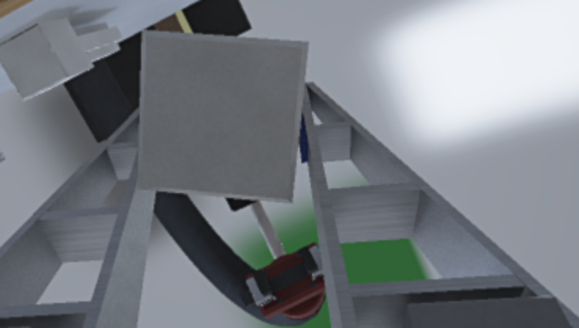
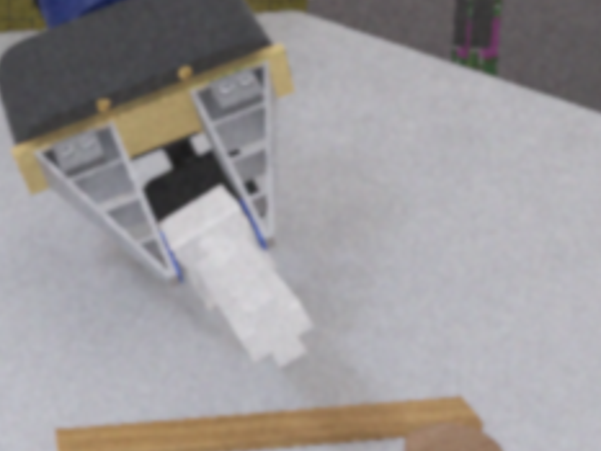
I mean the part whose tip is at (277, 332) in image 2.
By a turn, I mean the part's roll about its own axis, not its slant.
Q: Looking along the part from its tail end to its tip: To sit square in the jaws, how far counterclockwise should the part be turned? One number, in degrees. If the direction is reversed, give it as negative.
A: 10
